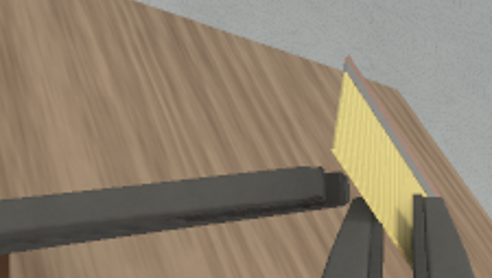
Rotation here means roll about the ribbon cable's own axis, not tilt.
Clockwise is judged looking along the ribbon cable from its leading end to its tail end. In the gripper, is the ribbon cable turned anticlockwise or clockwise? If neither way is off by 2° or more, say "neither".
clockwise
